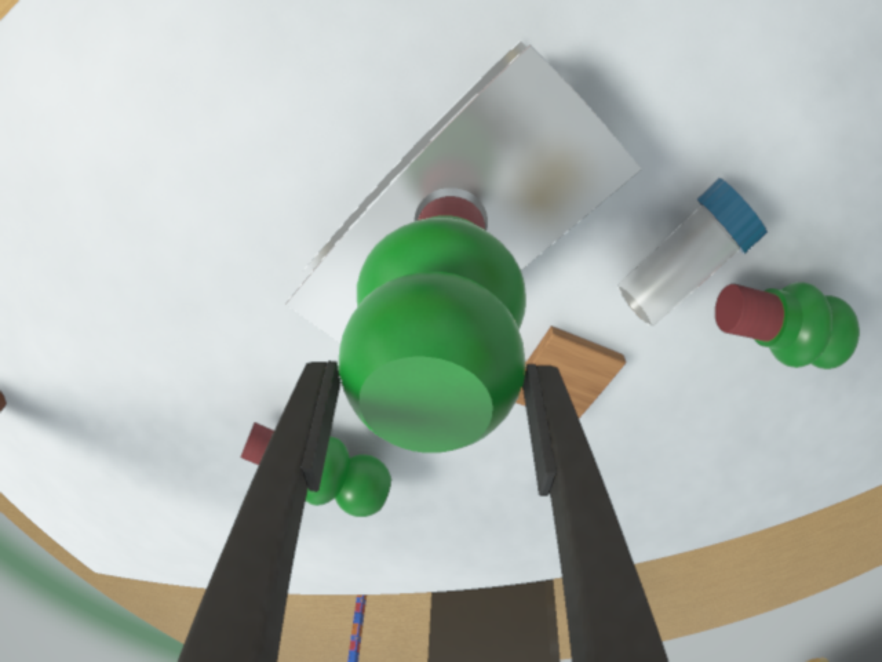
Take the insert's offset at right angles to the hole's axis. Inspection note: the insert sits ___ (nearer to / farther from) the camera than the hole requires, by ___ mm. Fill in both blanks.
Nearer to, 1.7 mm

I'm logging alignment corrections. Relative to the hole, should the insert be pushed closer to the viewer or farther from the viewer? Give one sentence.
It should be pushed farther from the viewer.

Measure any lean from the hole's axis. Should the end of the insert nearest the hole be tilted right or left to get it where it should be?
left

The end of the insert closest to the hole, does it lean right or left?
It leans right.

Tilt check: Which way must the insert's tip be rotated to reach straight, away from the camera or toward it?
The tip must be rotated 1.9° toward the camera.
